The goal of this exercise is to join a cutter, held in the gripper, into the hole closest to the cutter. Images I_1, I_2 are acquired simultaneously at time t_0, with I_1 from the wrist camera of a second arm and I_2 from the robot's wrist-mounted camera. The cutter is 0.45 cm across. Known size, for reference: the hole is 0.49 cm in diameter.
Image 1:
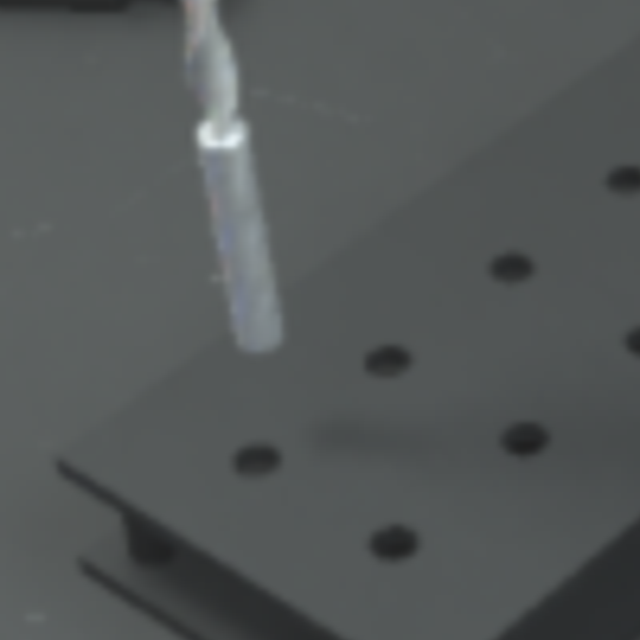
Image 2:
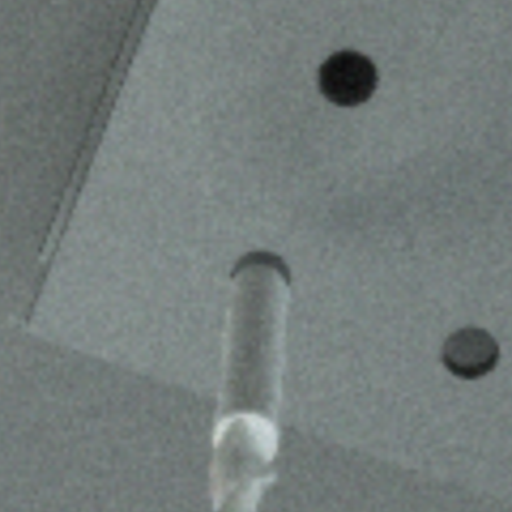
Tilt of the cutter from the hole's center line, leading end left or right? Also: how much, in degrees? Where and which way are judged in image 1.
Right, 1°

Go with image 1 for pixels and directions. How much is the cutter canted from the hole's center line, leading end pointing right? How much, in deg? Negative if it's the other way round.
1

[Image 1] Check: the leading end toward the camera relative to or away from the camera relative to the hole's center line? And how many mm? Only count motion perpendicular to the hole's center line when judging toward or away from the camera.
Away, 4 mm

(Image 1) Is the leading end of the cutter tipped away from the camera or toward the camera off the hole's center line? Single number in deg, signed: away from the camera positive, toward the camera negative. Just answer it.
-1
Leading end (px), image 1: x=260, y=340
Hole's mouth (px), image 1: x=256, y=460
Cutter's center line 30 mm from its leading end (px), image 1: x=213, y=85
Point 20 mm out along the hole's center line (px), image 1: x=230, y=305
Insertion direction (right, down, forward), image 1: [0.04, 0.69, 0.72]
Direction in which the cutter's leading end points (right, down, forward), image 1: [0.07, 0.69, 0.72]
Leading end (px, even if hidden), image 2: x=258, y=288
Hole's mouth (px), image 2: x=260, y=277
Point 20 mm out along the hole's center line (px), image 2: x=257, y=390
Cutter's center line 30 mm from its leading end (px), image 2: x=242, y=477
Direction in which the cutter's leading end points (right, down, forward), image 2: [0.05, -0.48, 0.88]
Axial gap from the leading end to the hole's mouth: 12 mm
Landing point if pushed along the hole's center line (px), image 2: x=260, y=225
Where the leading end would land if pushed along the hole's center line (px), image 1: x=275, y=430
